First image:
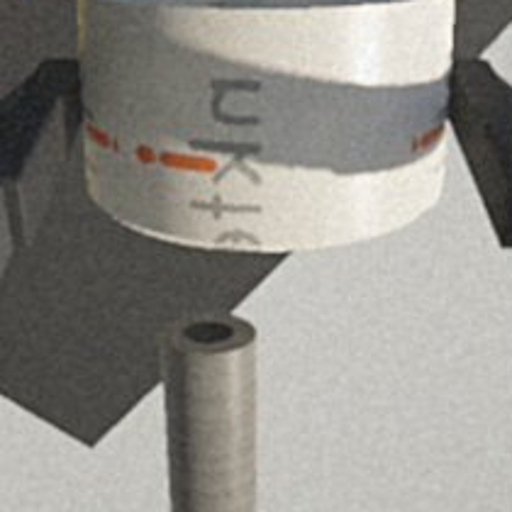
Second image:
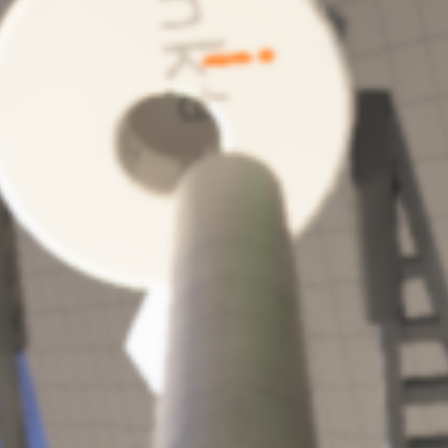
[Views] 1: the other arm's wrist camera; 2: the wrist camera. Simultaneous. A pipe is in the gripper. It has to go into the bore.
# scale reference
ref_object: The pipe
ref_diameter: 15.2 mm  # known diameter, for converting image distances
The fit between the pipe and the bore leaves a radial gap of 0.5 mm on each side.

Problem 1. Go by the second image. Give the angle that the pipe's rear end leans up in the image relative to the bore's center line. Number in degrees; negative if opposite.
-4
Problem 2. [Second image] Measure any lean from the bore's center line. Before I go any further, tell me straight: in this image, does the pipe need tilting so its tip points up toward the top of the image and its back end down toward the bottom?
No
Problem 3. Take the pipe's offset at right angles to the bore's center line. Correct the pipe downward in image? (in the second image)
No
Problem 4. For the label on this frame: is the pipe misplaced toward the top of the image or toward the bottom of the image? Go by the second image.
Bottom
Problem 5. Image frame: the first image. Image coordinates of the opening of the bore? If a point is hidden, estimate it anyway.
(264, 190)
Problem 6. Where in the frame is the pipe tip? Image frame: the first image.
(208, 332)
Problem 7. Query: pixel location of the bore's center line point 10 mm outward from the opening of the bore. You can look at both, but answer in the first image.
(264, 251)
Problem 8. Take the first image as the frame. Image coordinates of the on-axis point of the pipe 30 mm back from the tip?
(212, 487)
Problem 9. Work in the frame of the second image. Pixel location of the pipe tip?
(230, 204)
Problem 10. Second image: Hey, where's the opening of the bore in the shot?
(170, 143)
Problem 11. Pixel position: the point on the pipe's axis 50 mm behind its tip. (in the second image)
(234, 351)
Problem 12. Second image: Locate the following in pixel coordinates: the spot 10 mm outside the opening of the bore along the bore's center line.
(167, 157)
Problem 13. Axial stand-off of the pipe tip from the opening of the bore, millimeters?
21.9 mm
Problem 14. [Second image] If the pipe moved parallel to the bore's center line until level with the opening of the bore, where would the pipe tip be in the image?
(231, 168)
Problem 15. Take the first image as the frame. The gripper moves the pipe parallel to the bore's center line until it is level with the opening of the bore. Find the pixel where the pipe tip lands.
(205, 202)
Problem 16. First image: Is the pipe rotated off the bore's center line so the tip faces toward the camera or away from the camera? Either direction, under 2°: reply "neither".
away
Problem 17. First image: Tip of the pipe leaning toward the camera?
No
